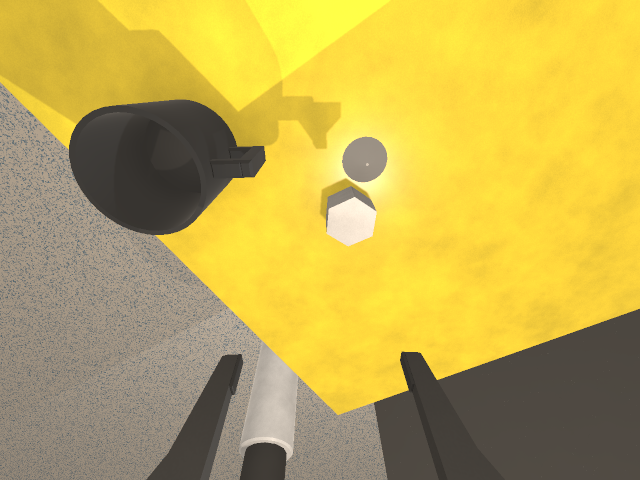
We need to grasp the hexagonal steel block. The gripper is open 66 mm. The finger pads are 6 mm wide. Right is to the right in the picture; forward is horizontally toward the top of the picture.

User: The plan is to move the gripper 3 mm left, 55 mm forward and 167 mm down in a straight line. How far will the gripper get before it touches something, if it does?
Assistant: About 134 mm
